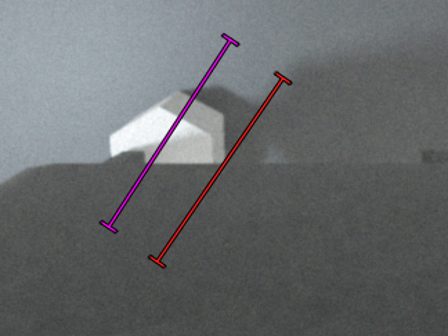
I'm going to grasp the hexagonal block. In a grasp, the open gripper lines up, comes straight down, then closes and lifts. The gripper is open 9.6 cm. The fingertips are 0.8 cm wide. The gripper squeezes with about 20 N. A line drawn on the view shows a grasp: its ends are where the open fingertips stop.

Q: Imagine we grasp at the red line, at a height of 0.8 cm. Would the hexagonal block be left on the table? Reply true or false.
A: true
